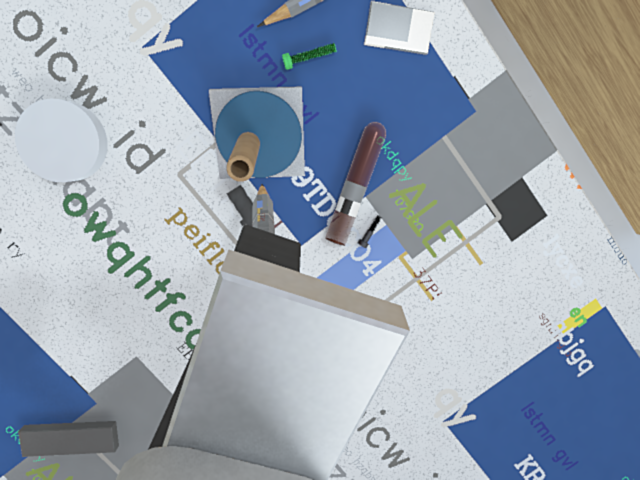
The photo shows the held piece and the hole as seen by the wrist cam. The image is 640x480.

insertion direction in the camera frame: [-0.06, -0.44, 0.90]
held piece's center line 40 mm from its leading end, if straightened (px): [256, 215]
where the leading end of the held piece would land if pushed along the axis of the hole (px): [263, 176]
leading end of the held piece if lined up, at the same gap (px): [237, 176]
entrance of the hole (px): [239, 168]
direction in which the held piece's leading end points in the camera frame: [-0.12, -0.49, 0.86]
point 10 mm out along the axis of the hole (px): [237, 174]
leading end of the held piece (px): [262, 184]
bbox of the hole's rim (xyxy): [230, 159, 249, 177]
